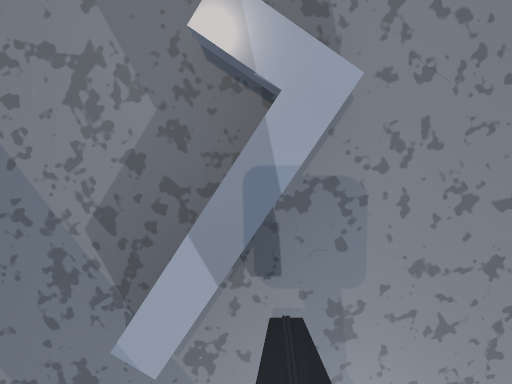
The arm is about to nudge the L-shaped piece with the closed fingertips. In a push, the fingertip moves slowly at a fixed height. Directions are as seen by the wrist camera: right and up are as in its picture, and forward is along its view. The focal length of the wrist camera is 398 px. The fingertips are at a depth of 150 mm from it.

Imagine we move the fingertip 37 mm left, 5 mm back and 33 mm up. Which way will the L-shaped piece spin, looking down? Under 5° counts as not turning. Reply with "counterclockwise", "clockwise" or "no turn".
clockwise

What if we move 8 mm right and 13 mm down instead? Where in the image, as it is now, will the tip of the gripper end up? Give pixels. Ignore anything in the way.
(307, 363)
